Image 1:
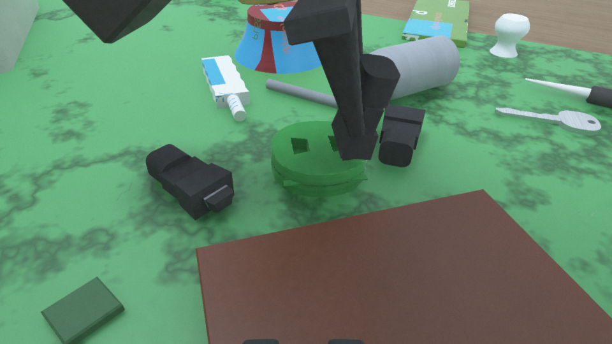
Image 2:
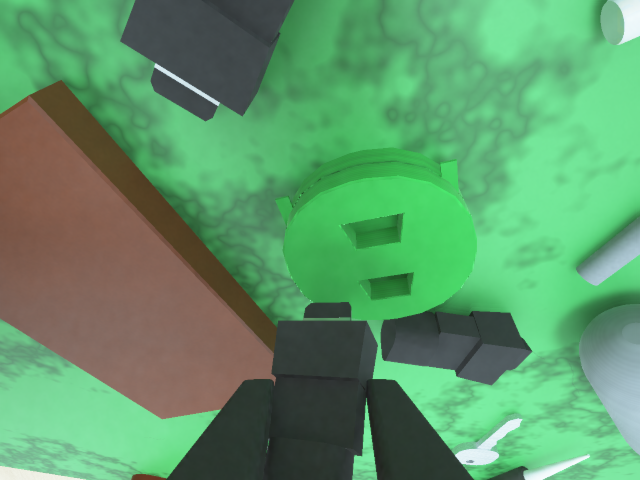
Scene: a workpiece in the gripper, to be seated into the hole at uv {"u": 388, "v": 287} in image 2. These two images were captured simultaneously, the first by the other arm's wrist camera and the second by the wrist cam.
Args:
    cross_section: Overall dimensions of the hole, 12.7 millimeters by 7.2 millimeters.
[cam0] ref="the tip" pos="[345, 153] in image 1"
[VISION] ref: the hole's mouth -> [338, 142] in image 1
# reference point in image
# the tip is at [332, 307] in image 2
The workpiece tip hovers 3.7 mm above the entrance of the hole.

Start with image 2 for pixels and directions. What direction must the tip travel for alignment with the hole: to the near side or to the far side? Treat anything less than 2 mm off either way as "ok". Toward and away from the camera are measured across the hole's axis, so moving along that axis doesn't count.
Near side
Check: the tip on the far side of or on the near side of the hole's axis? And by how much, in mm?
Far side, 2.4 mm
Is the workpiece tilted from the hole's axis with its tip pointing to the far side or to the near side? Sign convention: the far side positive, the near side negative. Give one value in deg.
-11
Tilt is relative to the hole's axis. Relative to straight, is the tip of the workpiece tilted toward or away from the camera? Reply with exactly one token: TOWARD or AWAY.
TOWARD
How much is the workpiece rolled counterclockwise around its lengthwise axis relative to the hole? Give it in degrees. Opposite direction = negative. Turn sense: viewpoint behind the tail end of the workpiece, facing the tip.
1
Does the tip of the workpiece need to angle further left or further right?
Further left
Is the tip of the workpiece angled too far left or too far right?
Too far right
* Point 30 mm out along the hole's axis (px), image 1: [344, 78]
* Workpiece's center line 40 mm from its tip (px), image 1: [379, 67]
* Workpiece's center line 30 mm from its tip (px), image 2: [310, 455]
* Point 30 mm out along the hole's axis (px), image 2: [403, 421]
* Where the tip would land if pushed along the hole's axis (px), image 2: [333, 295]
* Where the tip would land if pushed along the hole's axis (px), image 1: [345, 160]
